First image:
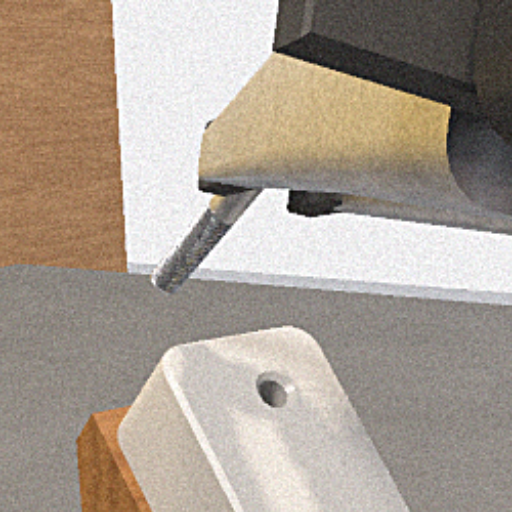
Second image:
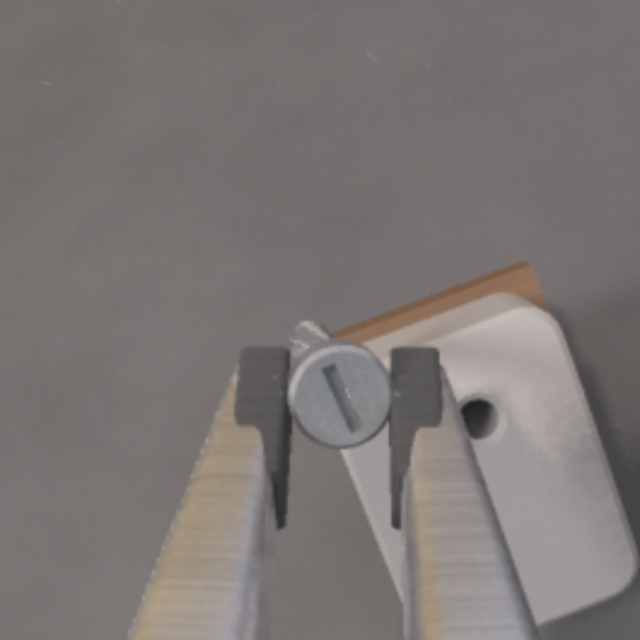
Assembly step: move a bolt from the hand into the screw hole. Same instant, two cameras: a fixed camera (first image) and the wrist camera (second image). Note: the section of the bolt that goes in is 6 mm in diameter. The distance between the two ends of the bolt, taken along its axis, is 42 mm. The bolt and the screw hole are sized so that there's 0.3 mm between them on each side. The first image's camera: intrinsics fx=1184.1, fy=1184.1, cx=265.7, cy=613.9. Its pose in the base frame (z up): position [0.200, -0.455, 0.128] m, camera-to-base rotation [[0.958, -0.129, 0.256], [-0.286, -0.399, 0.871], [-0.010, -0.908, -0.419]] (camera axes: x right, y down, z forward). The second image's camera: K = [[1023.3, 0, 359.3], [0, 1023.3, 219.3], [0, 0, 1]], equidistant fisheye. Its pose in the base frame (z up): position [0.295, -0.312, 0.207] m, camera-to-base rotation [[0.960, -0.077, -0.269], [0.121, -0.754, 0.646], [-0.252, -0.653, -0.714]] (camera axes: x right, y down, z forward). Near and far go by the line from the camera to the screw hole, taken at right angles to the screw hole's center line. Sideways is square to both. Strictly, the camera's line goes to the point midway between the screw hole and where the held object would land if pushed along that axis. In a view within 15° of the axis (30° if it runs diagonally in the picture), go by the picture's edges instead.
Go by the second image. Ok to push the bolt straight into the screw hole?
Not yet. Swing the bolt's rear end 8° left, pivoting on its tip. Shift the bolt 26.0 mm right and 14.1 mm down in the image. Then push it straight in.
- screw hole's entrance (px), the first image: [276, 390]
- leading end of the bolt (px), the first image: [163, 282]
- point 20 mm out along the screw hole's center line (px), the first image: [324, 330]
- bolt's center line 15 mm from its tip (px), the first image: [205, 232]
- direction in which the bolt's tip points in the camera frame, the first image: [-0.55, 0.38, 0.74]
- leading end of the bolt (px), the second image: [309, 339]
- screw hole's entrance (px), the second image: [479, 420]
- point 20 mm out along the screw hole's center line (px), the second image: [495, 451]
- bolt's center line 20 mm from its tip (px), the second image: [322, 363]
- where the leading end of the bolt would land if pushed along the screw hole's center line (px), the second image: [312, 332]
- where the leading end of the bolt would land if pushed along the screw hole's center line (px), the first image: [147, 310]
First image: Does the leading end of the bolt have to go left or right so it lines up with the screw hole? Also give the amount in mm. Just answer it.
29.4 mm right
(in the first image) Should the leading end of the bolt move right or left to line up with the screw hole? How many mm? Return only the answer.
29.4 mm right
